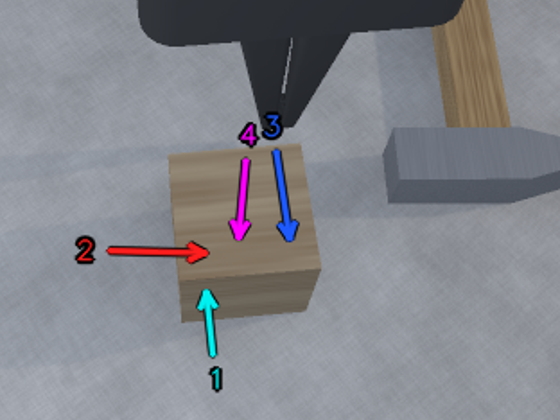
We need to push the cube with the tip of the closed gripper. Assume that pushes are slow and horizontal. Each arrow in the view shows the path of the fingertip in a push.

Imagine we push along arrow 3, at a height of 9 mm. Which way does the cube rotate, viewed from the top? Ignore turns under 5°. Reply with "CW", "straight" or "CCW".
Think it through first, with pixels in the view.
The push goes from [276, 151] to [289, 238].
In the view, it goes mostly down.
The center of mass is at [239, 235]. Projected to the push's height, it's at [237, 252].
The push's line passes right of the center of mass.
Pushing down, right of the center of mass, turns it clockwise.
Answer: CW
